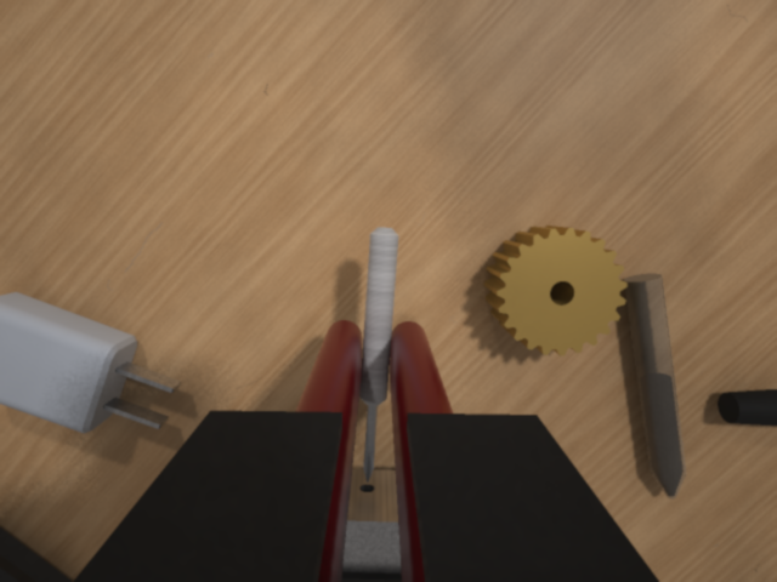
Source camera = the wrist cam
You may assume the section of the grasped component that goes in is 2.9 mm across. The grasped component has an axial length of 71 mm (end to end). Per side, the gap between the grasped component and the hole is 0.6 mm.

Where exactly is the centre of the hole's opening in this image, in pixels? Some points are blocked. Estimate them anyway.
(367, 488)

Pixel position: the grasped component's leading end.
(367, 482)

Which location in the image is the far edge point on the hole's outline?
(367, 484)

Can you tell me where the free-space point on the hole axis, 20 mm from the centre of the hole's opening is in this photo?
(370, 421)

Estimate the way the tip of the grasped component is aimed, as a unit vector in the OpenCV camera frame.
[-0.07, 0.99, 0.15]

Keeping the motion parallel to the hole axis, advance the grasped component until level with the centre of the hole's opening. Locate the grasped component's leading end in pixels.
(367, 488)

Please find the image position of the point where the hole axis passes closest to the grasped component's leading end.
(367, 482)

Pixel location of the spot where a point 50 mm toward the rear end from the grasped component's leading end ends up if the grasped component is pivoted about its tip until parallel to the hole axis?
(374, 308)

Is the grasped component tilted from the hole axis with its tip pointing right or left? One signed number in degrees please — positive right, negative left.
-1

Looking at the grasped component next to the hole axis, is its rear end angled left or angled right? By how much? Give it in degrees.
right, 1 degree
